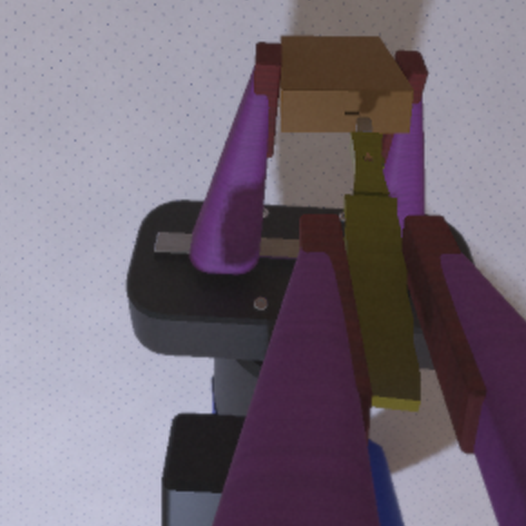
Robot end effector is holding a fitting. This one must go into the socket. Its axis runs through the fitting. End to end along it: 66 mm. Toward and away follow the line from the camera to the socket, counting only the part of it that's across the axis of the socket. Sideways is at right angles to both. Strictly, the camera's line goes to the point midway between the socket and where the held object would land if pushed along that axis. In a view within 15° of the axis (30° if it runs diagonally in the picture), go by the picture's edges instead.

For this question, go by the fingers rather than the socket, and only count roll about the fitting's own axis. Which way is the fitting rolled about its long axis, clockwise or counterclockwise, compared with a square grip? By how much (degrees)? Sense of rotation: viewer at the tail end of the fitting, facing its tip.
Hard to tell from this view: probably between 26.0 degrees clockwise and 6.0 degrees counterclockwise. I'd look again from closer, or from another side.
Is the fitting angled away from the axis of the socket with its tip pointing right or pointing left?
Right
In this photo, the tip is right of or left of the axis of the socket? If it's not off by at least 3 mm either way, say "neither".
neither
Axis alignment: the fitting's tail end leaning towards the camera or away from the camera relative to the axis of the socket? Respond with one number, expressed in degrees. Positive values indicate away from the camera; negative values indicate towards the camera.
11.0
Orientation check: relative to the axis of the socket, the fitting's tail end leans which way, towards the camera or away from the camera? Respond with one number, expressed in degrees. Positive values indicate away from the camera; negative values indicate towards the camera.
11.0
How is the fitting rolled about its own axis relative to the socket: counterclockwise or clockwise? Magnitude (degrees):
Hard to tell from this view: somewhere between 6.0 degrees clockwise and 26.0 degrees counterclockwise. I'd look again from closer, or from another side.
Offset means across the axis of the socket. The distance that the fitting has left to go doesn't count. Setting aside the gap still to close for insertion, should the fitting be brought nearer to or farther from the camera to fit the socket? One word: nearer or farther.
nearer
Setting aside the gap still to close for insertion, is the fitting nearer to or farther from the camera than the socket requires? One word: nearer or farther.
farther
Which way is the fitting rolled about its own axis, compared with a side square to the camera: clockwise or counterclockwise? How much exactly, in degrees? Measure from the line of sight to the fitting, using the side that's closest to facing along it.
Unclear from this view: probably between 12.0 degrees clockwise and 20.0 degrees counterclockwise. I'd look again from closer, or from another side.
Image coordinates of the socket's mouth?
(352, 113)
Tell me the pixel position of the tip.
(363, 117)
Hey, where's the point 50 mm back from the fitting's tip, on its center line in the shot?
(377, 300)
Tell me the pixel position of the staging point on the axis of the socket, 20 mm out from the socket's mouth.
(364, 152)
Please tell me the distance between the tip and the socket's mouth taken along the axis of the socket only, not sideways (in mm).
1.0 mm
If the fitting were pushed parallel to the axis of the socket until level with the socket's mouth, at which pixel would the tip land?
(363, 116)
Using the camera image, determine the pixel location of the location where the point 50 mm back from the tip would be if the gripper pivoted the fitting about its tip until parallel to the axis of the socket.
(411, 251)
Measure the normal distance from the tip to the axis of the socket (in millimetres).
2.8 mm
